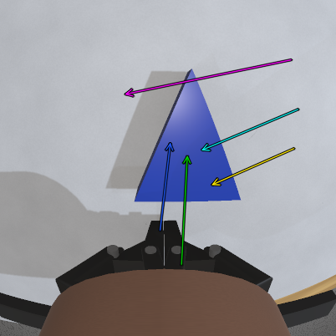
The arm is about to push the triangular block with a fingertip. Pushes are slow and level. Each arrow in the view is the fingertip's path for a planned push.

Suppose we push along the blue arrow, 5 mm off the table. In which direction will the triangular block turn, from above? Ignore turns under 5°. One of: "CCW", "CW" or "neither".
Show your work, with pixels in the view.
The push goes from [160, 230] to [170, 143].
In the view, it goes mostly up.
The center of mass is at [188, 155].
The push's line passes left of the center of mass.
Pushing up, left of the center of mass, turns it clockwise.
Answer: CW
